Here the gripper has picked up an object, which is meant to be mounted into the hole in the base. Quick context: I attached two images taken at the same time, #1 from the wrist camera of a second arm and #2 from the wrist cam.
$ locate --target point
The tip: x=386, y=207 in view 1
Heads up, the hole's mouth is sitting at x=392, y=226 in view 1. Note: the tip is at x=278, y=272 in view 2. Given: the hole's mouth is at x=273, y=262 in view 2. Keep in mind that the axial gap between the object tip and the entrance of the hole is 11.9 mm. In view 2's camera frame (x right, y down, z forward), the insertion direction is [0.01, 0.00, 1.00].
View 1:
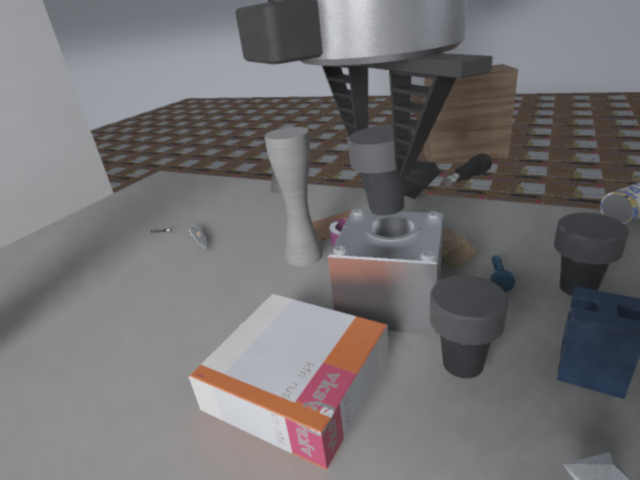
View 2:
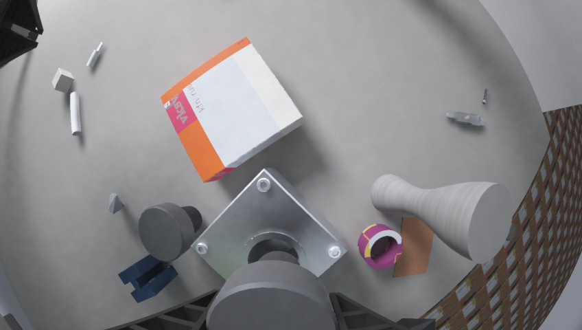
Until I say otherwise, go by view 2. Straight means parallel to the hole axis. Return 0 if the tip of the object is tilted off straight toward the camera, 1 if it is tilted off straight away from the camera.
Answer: 1
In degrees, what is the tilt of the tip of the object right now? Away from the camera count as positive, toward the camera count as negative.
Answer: +3.9°
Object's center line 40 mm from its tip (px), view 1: x=379, y=143
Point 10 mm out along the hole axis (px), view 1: x=391, y=211
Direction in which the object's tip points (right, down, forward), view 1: [0.17, 0.86, 0.49]
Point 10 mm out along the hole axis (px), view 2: x=271, y=271
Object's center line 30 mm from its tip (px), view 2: x=274, y=308
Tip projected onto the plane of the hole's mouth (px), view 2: x=280, y=260
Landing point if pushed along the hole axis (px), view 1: x=387, y=225
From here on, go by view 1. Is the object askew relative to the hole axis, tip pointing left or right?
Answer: Right
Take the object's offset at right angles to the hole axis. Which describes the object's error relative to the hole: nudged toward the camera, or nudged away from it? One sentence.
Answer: It's nudged away from the camera.
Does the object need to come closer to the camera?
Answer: Yes.
